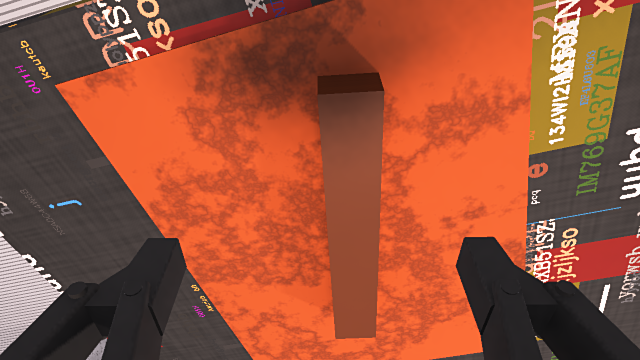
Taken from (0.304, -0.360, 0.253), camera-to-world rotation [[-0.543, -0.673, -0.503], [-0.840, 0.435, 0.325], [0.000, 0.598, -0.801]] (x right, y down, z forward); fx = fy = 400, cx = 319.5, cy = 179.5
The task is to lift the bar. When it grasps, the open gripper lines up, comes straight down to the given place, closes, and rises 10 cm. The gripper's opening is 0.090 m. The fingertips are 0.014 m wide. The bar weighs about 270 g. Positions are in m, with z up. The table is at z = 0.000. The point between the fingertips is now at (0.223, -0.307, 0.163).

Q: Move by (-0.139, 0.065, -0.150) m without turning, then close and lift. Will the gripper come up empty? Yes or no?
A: No

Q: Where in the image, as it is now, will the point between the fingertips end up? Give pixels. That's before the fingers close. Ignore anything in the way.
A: (345, 245)

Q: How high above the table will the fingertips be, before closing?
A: 0.012 m

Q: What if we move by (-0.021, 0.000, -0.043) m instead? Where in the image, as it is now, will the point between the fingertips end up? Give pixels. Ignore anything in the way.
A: (346, 207)

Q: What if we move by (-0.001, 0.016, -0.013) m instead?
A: (285, 244)

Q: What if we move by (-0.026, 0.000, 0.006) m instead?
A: (361, 308)

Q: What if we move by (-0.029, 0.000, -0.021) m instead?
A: (359, 255)
